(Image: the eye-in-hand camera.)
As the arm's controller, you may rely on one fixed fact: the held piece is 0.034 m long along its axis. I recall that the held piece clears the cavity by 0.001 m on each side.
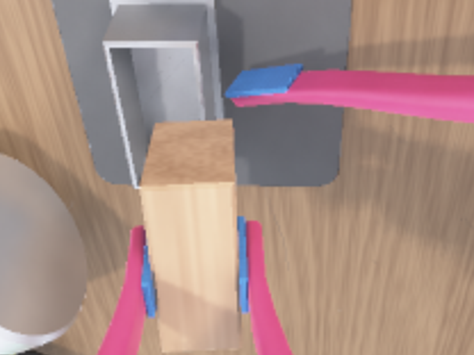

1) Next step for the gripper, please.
Swing the held piece's rear end 15° to the far side, pivoting on its leading end. Move the held piece 13 mm left and 6 mm to the near side. Then guide it straight in.
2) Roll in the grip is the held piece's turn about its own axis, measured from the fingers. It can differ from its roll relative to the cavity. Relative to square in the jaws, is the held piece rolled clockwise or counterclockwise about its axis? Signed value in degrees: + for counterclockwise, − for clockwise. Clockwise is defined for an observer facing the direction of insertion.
0
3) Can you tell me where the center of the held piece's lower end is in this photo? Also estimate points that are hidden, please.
(200, 197)
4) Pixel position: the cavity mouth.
(162, 123)
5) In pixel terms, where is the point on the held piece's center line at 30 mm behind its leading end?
(196, 264)
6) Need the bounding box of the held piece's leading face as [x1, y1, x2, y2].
[159, 121, 236, 265]
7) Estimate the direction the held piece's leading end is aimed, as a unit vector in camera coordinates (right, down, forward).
[-0.04, -0.53, 0.85]
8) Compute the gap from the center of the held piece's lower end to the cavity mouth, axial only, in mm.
18 mm
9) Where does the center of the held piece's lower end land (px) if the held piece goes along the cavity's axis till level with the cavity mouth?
(207, 153)
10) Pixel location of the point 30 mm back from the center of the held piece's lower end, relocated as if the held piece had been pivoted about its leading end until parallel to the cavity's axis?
(185, 291)
